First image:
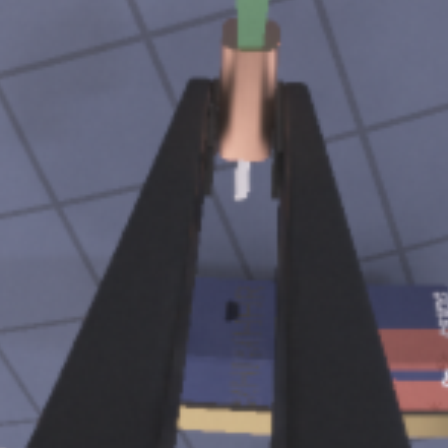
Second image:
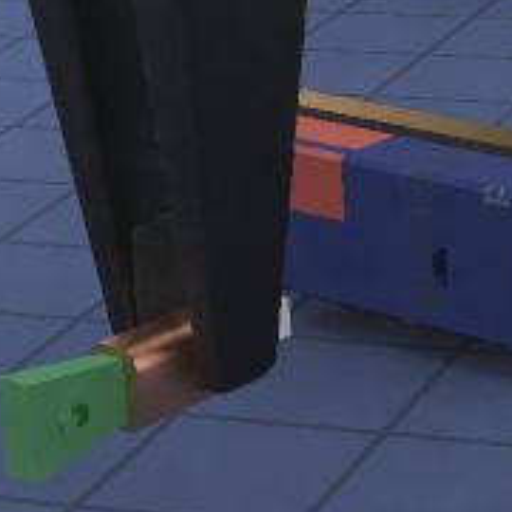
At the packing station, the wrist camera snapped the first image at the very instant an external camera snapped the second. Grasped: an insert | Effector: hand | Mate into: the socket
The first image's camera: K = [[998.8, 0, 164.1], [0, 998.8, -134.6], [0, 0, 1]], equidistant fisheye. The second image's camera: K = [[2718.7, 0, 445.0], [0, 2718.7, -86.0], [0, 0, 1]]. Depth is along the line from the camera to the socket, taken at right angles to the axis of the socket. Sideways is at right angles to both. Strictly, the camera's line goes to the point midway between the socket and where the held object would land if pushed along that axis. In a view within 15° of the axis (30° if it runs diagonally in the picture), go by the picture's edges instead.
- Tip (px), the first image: (241, 191)
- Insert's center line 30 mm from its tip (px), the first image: (251, 29)
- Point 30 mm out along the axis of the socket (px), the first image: (241, 180)
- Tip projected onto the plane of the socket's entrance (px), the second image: (437, 247)
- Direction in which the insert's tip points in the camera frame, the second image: [0.65, -0.19, 0.73]
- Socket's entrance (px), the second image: (440, 267)
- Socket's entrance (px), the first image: (232, 310)
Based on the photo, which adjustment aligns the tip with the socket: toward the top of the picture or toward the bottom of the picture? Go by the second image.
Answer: Down
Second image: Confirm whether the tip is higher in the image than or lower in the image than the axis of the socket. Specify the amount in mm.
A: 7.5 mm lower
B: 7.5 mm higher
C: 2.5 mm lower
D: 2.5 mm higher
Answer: D
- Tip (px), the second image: (284, 314)
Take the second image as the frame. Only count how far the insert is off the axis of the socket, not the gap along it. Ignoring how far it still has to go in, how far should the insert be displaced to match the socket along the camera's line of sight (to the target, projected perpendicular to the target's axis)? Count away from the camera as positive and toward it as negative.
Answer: +1.1 mm
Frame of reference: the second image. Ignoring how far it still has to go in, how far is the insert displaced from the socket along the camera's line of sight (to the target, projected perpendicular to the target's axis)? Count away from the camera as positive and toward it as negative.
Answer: -1.1 mm
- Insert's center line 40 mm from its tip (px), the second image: (46, 418)
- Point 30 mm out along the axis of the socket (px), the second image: (286, 335)
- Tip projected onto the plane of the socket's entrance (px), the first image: (232, 321)
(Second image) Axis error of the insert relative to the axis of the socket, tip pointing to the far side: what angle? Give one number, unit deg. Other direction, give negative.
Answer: 0
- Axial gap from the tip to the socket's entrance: 29.9 mm
